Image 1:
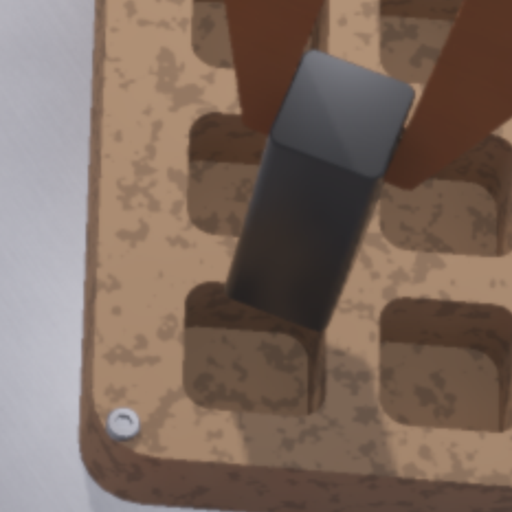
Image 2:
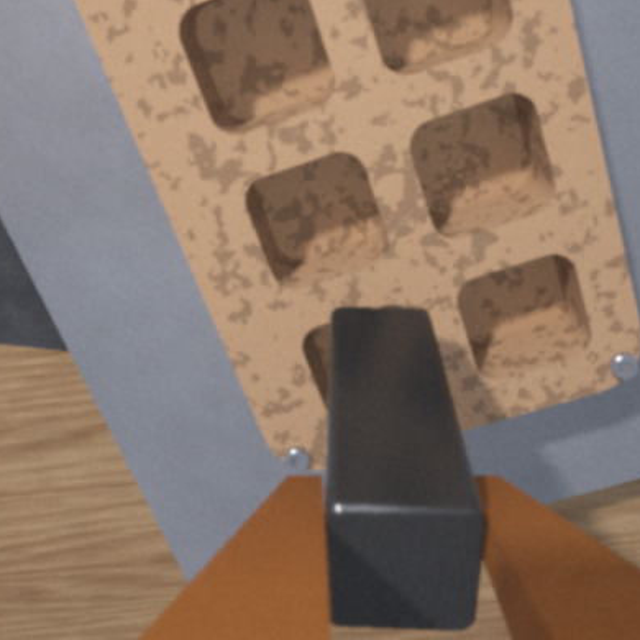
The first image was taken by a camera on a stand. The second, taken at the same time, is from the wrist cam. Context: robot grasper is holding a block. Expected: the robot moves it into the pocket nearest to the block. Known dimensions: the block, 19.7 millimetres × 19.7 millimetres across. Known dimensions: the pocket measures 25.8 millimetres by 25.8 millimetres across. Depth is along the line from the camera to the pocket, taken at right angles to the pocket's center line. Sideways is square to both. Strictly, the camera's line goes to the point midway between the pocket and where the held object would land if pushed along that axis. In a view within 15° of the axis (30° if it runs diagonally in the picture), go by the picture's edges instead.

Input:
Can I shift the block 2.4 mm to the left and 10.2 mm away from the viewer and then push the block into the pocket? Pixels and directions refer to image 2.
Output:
No. Roll the block 19.4 degrees anticlockwise, as seen from its back end. Then make that move, and slide it straight in.

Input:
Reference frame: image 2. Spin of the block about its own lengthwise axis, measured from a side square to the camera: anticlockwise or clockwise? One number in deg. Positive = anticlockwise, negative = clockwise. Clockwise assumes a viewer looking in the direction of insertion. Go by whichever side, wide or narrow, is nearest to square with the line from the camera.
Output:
-7.3
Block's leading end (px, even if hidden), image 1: (291, 270)
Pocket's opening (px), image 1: (254, 348)
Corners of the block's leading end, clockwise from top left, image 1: (260, 208), (359, 246), (323, 333), (223, 294)
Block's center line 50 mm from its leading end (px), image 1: (335, 135)
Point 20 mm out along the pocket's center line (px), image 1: (273, 299)
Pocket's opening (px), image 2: (369, 365)
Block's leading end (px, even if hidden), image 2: (378, 351)
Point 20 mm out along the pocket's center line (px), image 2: (375, 415)
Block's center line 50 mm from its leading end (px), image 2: (397, 529)
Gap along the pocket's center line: 12.9 mm
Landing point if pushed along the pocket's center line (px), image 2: (374, 323)
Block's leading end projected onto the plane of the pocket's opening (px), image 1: (278, 302)
